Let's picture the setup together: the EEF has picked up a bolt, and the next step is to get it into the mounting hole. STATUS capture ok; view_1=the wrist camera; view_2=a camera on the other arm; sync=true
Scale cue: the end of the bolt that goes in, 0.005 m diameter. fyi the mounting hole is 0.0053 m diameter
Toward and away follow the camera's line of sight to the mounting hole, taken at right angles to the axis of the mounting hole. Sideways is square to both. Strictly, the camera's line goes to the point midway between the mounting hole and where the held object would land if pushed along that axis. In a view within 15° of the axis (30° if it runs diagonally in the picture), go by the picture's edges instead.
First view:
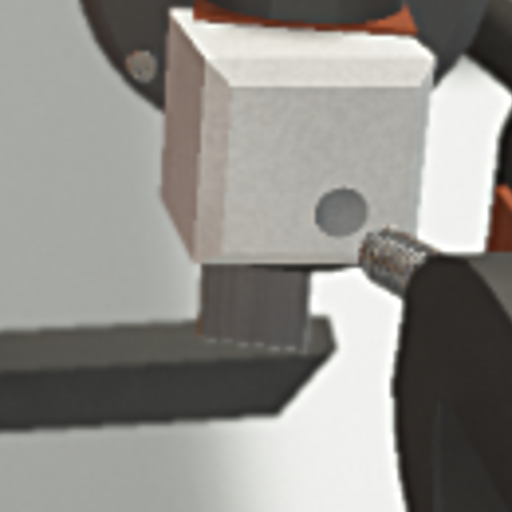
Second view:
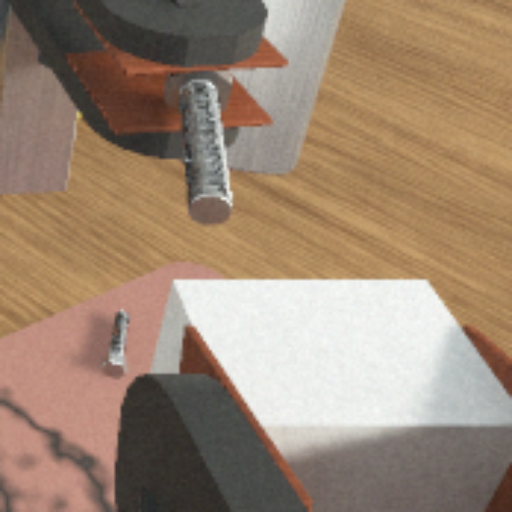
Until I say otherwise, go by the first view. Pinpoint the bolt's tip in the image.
(386, 256)
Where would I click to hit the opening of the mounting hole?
(341, 212)
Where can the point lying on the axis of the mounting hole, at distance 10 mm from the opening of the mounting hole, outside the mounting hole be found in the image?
(378, 261)
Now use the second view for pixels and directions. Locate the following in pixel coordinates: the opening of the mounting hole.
(219, 333)
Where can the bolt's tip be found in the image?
(210, 210)
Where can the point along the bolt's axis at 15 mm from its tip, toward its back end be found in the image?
(202, 132)
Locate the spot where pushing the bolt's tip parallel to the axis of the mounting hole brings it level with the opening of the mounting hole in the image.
(293, 375)
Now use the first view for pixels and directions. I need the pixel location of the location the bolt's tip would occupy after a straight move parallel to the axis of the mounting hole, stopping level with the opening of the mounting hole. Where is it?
(290, 135)
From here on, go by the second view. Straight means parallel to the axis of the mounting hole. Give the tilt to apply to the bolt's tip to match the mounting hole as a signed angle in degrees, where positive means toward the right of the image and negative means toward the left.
+13°
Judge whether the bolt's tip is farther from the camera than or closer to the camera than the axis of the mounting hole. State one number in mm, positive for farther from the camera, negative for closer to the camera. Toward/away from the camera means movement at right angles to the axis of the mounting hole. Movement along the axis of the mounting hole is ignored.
8.8
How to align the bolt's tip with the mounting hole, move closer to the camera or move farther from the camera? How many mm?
8.8 mm closer
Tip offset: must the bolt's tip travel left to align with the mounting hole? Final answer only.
Yes
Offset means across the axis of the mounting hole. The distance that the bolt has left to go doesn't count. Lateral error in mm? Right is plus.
4.4 mm
